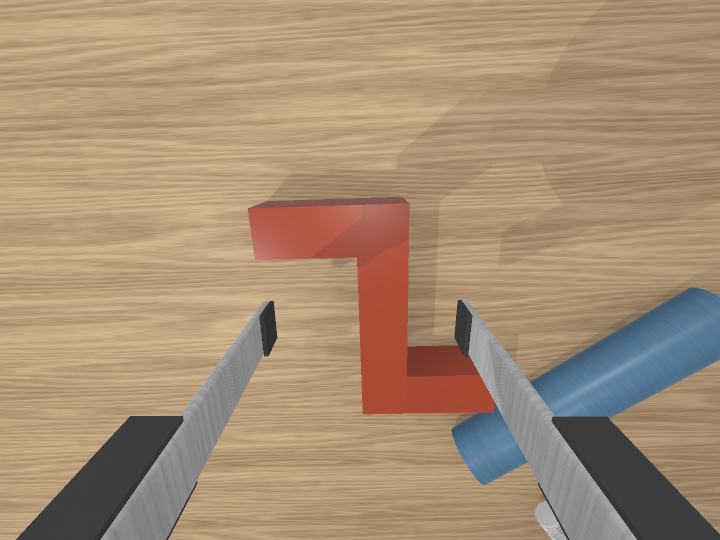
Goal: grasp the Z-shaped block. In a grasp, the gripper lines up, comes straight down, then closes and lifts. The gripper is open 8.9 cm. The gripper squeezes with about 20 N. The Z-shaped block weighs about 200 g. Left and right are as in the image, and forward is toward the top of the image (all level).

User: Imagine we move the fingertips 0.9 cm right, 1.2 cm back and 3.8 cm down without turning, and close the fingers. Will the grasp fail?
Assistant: No

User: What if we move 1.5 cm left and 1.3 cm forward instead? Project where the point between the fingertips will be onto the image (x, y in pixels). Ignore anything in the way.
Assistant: (333, 295)

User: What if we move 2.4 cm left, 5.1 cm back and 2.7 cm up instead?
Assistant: (313, 445)

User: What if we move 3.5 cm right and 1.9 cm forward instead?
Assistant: (438, 283)
